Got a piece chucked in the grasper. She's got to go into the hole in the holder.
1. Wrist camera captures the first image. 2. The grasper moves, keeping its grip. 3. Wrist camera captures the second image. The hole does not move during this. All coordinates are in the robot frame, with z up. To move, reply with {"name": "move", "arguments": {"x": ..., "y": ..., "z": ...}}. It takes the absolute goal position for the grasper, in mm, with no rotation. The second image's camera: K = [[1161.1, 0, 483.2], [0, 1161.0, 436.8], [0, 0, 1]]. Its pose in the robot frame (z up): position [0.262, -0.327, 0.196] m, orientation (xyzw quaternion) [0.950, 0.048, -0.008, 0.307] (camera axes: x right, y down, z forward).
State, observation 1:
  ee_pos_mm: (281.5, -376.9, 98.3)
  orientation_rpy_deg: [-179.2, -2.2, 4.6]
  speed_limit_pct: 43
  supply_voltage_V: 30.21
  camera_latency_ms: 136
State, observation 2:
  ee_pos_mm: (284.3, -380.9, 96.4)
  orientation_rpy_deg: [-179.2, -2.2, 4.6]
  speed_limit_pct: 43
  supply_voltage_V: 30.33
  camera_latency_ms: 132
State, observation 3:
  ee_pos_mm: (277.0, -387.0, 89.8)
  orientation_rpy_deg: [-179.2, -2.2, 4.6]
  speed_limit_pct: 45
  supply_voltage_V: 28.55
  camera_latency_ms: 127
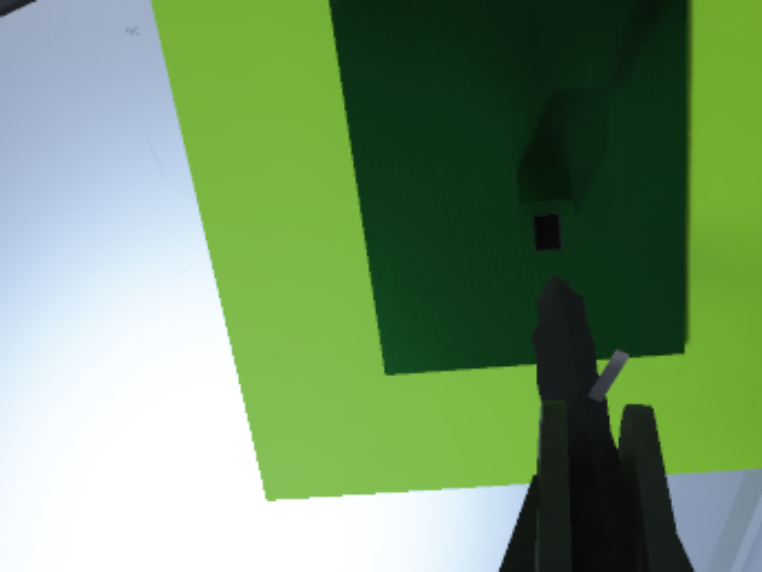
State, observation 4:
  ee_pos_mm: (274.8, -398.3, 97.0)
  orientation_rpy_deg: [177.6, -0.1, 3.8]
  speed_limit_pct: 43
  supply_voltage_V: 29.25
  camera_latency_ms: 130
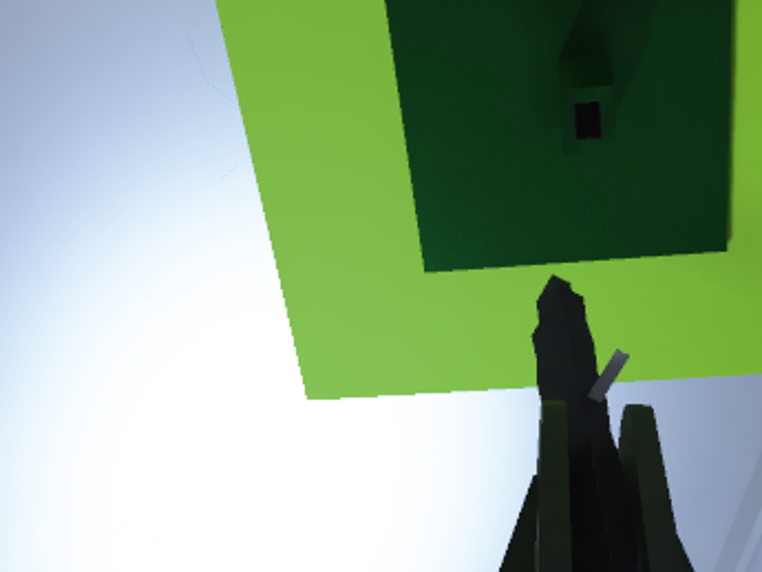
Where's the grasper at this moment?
(274.8, -398.3, 97.0)
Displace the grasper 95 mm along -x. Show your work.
Now at (274.8, -398.3, 97.0)
Move by (-95.0, 0.0, 0.0)
x: 274.8 - 95.0 = 179.8
y: -398.3 + 0.0 = -398.3
z: 97.0 + 0.0 = 97.0
Final answer: {"name": "move", "arguments": {"x": 179.8, "y": -398.3, "z": 97.0}}
